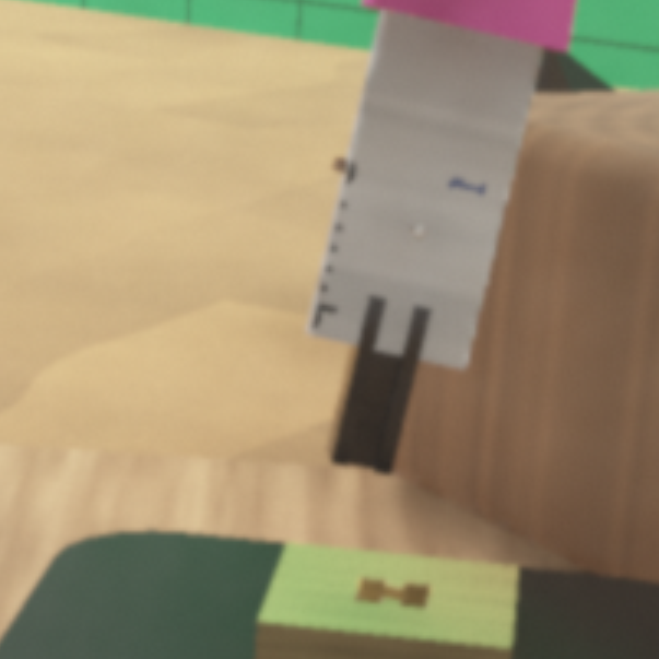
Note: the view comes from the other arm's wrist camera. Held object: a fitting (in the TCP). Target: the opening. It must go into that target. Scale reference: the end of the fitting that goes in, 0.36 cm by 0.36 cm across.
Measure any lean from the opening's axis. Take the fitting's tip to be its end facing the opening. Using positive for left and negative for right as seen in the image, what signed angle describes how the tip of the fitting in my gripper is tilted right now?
8.6°
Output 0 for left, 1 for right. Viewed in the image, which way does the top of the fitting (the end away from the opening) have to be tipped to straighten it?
0
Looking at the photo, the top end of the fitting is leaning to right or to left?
right
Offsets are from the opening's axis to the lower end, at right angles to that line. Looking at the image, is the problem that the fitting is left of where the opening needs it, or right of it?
It's left of it.
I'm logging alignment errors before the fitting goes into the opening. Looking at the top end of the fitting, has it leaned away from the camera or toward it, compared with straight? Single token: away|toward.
away
